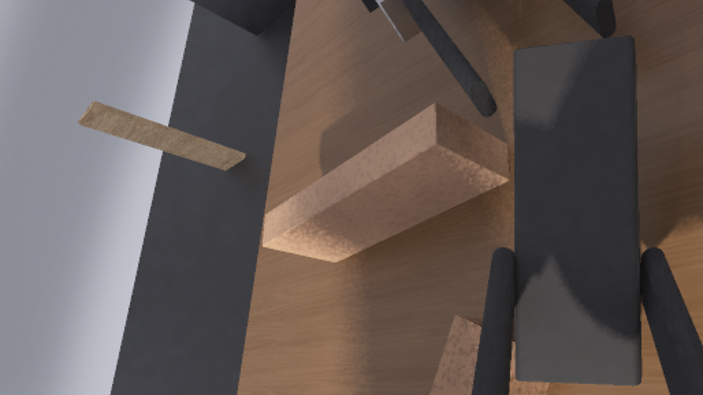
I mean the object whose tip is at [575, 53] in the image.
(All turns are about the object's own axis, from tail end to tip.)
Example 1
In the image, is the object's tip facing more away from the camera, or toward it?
away

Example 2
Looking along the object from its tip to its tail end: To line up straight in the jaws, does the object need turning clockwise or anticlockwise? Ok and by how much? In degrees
13° anticlockwise

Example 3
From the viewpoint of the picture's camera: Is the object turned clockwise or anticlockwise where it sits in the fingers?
anticlockwise

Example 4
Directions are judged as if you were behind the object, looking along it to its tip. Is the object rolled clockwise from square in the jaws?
no
